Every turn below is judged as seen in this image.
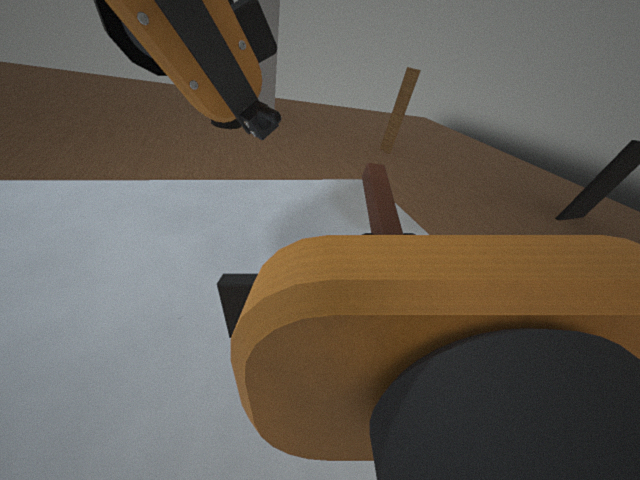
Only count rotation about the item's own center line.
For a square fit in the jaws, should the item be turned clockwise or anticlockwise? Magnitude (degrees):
9 deg anticlockwise
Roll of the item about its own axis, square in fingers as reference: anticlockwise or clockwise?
Clockwise
